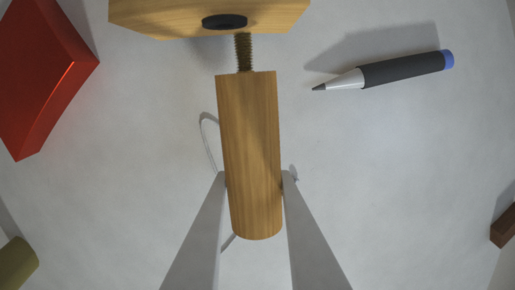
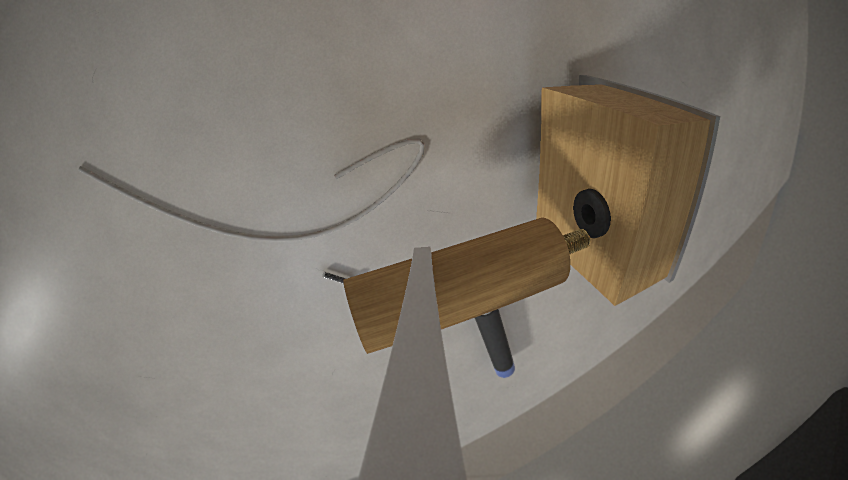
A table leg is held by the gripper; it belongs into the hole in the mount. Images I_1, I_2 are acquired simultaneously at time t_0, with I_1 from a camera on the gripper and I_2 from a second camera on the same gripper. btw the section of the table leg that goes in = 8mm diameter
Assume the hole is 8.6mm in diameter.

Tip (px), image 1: [242, 32]
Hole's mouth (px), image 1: [224, 26]
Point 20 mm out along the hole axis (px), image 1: [226, 71]
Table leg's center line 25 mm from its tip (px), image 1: [246, 91]
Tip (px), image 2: [584, 238]
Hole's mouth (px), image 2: [588, 214]
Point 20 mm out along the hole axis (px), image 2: [549, 227]
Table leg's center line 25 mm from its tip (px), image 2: [532, 257]
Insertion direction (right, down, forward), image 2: [0.94, -0.27, 0.23]
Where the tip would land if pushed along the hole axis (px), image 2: [591, 235]
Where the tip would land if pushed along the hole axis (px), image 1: [242, 23]
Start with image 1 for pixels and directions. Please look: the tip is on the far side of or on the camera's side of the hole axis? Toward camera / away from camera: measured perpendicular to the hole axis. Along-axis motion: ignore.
Camera's side
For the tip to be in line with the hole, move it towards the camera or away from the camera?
Away
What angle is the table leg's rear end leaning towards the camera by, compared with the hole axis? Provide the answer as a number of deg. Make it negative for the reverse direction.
-1
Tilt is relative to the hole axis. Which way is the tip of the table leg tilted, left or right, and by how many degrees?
Left, 3 degrees
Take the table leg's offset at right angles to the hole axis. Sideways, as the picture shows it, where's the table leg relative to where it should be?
Too far right
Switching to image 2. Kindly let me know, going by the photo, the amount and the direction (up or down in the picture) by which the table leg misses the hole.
Down, 8.2 mm
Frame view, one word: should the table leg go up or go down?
up
